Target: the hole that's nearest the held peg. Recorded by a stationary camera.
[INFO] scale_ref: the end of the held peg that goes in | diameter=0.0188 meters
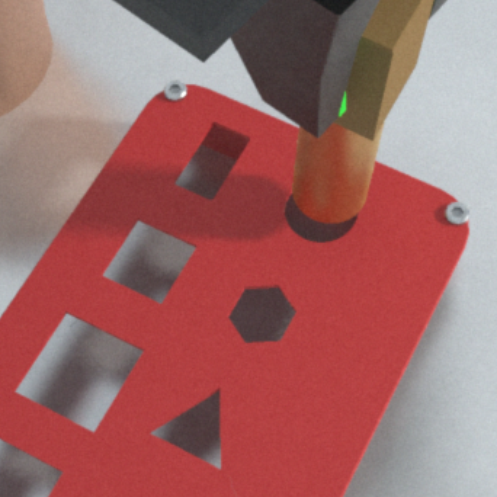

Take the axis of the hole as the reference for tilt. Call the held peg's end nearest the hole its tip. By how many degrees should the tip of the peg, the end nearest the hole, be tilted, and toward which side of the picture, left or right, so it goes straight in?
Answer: 5.1° to the right

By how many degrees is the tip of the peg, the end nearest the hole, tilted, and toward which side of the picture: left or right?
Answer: 5.1° to the left

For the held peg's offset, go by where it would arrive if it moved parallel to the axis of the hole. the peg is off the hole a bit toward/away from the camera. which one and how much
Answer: toward, 1 mm

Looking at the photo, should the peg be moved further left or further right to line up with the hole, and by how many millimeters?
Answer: Further left, 2 mm
